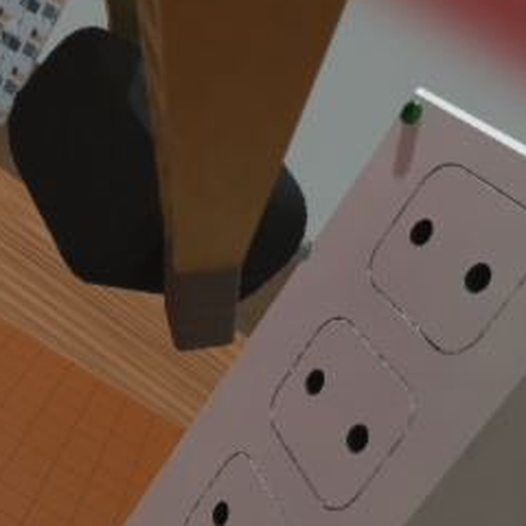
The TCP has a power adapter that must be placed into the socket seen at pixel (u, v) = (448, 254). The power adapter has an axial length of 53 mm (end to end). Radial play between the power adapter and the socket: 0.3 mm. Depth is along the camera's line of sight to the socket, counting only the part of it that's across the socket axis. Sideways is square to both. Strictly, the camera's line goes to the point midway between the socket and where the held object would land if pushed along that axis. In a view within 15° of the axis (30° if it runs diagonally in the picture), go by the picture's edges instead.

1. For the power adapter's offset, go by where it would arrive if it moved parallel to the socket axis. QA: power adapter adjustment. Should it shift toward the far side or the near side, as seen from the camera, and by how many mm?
Near side, 14 mm
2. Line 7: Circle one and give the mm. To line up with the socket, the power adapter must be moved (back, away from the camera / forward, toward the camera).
Forward, toward the camera, 14 mm
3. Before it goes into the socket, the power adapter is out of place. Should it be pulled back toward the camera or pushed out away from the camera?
Pulled back
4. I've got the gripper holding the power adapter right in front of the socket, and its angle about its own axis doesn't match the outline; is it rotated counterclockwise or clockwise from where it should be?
It's rotated 16° clockwise from where it should be.
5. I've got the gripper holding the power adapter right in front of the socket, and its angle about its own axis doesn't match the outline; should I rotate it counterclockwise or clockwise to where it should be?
Rotate it 16° counterclockwise.
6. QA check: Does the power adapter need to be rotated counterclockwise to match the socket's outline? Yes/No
Yes
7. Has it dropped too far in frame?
Yes
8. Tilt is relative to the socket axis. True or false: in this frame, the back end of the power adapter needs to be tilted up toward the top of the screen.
True
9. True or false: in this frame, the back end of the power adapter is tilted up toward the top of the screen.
False
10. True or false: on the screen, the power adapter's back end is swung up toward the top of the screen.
False
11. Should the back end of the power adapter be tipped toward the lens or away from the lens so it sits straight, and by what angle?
Away from the lens, 24°
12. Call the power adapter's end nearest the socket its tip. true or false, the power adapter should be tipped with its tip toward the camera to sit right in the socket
true
